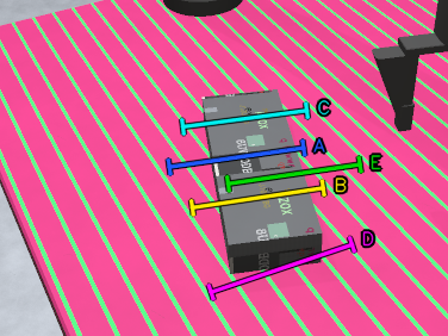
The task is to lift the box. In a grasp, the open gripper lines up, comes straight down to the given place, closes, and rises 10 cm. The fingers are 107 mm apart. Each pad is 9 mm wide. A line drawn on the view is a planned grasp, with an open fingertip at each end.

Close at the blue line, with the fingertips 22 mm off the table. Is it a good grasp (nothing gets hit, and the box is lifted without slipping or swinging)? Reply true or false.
true
